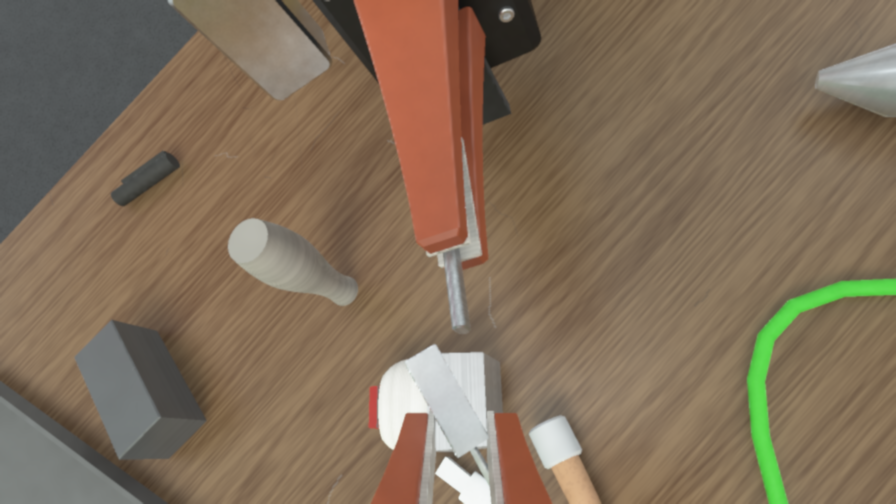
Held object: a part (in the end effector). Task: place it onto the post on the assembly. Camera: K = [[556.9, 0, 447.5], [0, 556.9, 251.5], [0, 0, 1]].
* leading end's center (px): [419, 354]
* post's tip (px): [461, 330]
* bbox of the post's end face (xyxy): [454, 327, 468, 334]
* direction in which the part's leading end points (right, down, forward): [-0.51, -0.83, 0.21]
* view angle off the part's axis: 85 degrees
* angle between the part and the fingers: 68 degrees
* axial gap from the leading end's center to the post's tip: 2.5 mm
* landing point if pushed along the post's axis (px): [418, 343]
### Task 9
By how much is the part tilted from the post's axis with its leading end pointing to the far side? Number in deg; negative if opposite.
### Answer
-14
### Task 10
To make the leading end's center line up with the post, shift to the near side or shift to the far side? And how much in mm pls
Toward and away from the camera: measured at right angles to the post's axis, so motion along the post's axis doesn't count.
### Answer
5.0 mm to the near side
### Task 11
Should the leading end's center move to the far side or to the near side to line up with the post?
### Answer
near side
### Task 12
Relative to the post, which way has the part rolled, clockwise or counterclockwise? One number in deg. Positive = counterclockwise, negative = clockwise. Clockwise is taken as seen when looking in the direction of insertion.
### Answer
-23
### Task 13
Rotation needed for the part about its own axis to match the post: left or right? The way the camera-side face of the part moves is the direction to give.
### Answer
left
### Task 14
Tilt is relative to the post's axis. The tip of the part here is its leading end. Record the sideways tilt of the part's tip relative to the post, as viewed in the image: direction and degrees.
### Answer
Left, 24°
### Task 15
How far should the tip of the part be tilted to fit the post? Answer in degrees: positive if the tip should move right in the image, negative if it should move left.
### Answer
+24°
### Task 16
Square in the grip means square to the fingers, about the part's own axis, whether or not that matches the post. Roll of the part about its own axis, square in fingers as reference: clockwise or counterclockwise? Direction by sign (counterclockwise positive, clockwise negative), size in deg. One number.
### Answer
-5
